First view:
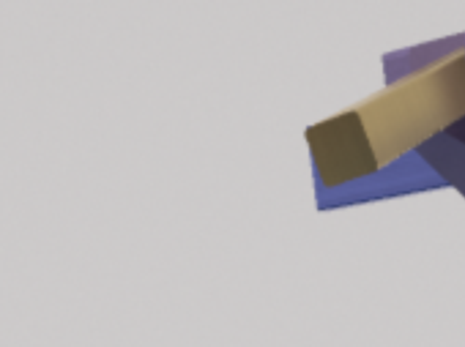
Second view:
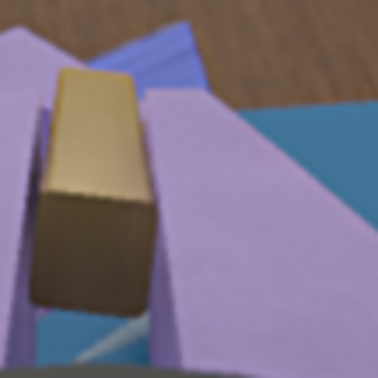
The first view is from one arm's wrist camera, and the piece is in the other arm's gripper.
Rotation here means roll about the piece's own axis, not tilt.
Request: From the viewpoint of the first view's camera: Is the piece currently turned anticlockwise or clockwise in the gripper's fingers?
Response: anticlockwise

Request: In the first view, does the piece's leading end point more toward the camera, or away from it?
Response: toward
